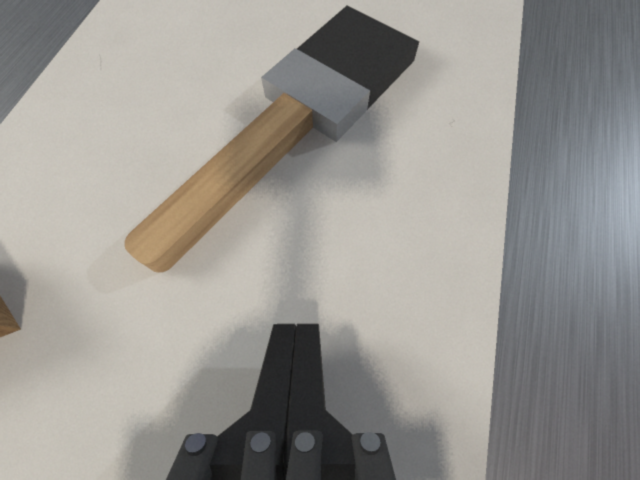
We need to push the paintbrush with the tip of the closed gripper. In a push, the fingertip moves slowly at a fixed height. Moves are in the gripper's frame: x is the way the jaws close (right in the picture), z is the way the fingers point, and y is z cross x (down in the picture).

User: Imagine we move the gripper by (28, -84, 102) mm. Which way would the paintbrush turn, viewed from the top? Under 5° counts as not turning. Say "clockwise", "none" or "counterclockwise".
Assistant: counterclockwise
